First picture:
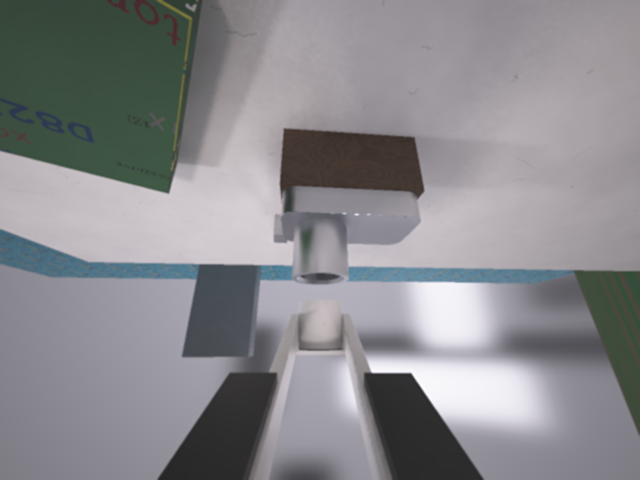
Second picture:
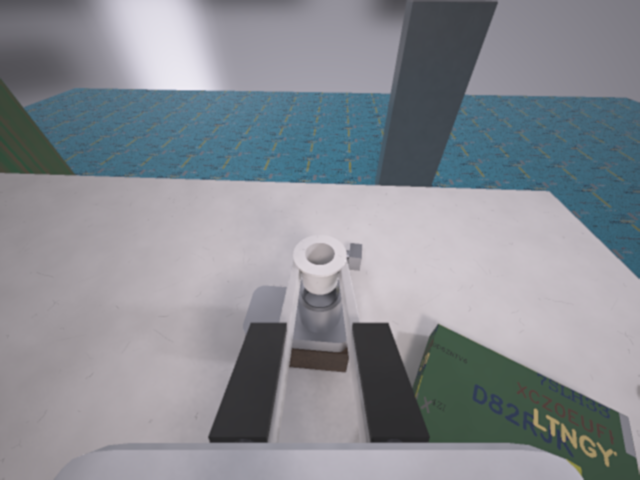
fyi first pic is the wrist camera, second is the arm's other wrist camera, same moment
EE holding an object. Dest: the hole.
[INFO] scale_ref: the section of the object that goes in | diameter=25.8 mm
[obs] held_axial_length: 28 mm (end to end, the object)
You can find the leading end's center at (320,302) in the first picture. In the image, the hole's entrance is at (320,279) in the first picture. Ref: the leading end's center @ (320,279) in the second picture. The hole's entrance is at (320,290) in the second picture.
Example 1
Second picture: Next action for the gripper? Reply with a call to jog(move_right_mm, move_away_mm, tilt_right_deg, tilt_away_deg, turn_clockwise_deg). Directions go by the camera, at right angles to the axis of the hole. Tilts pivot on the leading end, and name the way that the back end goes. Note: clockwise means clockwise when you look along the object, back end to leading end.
jog(0.0, 0.0, 0, 0, 0)
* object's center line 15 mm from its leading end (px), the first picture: (320,328)
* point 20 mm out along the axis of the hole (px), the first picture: (320,311)
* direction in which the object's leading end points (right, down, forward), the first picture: [0.00, -0.92, 0.38]
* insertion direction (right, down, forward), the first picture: [0.00, -0.92, 0.38]
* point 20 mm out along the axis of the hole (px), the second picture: (320,275)
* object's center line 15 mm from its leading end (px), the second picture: (319,266)
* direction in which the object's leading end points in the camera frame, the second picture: [0.00, 0.71, 0.71]
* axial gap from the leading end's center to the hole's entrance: 14.9 mm
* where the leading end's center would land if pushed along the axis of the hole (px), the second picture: (320,290)
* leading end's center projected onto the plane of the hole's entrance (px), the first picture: (320,279)
